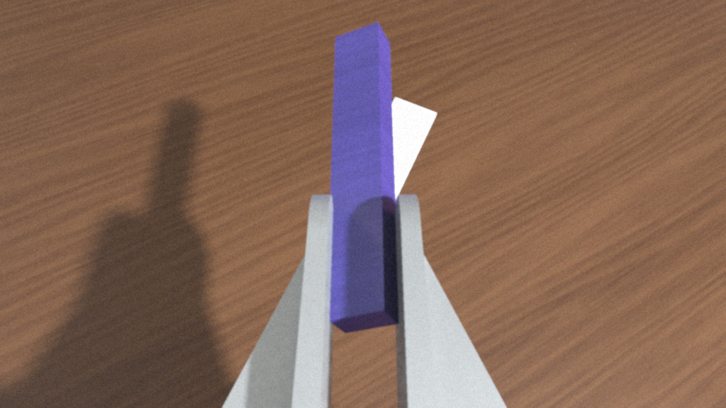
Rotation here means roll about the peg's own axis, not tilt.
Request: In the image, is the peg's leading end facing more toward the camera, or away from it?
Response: away
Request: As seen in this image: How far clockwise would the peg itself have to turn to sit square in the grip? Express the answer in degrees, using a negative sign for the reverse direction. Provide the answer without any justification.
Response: 24.6
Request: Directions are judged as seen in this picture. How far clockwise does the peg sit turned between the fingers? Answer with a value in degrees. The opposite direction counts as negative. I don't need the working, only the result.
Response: -24.6
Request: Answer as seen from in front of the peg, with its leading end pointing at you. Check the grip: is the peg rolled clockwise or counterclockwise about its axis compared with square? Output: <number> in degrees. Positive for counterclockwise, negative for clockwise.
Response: -24.6
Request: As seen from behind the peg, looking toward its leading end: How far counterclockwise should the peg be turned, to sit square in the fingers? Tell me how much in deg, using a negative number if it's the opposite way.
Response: -24.6
